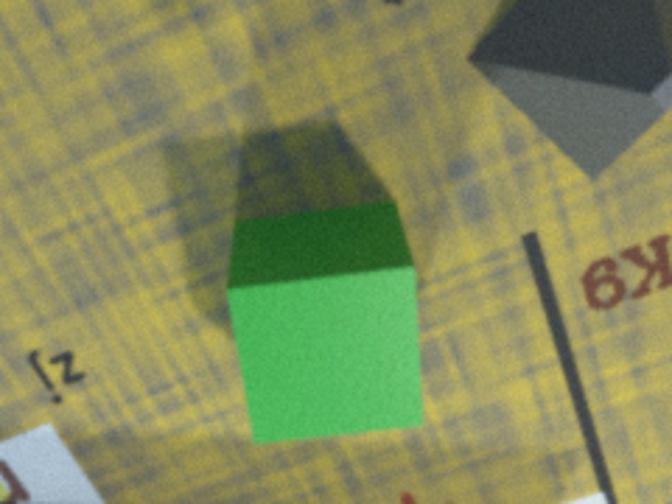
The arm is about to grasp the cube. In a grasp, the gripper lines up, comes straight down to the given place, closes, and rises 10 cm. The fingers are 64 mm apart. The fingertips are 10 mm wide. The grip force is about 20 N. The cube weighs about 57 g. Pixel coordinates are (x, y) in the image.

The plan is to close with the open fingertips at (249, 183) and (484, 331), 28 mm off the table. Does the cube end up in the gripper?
No
